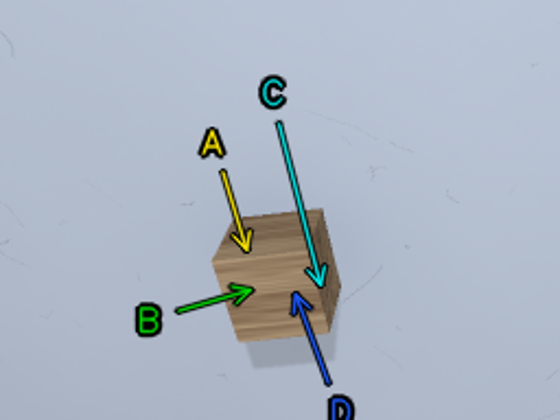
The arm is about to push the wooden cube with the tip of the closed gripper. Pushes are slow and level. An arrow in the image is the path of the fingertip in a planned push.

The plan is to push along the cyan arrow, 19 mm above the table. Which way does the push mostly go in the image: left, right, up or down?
down

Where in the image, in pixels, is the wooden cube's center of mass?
[280, 274]

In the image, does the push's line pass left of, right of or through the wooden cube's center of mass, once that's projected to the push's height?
Right of it

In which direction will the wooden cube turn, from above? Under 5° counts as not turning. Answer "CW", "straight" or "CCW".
CW
